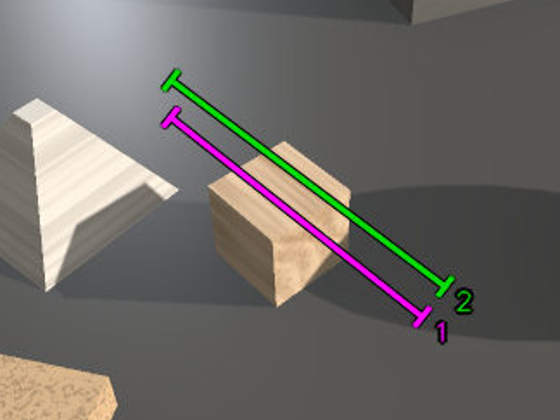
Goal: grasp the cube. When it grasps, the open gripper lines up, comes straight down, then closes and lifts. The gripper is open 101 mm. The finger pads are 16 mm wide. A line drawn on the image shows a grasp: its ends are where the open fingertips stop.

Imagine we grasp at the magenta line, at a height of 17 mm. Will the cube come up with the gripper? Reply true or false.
true
